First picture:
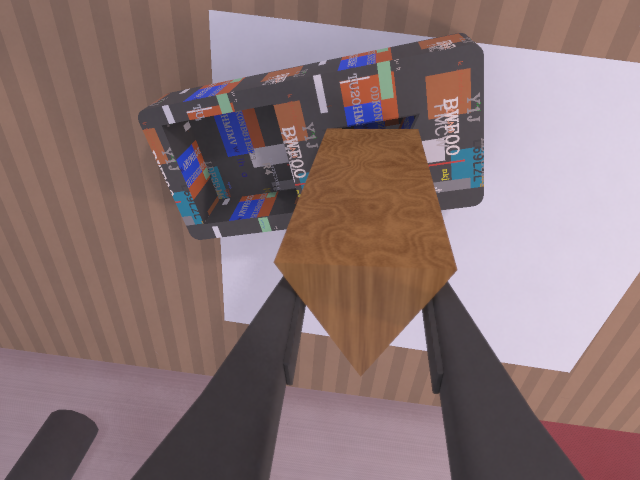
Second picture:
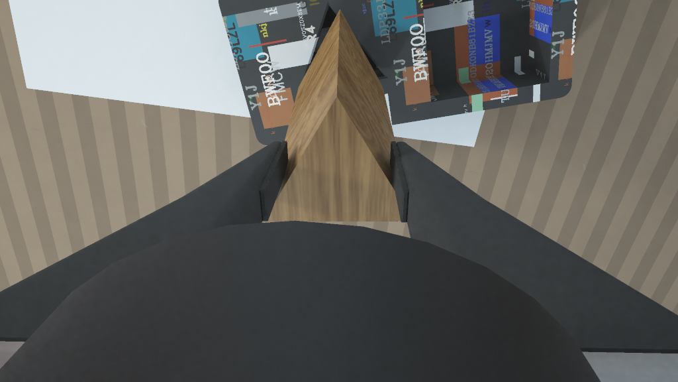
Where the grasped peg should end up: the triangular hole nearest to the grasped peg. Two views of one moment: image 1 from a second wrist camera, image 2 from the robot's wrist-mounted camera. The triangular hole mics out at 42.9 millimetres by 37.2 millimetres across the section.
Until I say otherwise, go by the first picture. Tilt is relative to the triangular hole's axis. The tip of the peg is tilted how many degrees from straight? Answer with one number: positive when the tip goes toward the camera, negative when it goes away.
-4.0°
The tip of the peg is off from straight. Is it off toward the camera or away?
away
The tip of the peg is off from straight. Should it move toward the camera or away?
toward
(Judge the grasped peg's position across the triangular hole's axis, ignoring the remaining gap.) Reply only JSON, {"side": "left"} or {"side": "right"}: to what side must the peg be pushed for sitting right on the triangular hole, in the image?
{"side": "right"}
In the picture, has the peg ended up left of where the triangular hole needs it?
Yes
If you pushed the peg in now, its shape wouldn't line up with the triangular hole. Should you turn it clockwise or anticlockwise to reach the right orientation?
Turn it anticlockwise.
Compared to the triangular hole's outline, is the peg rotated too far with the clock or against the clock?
with
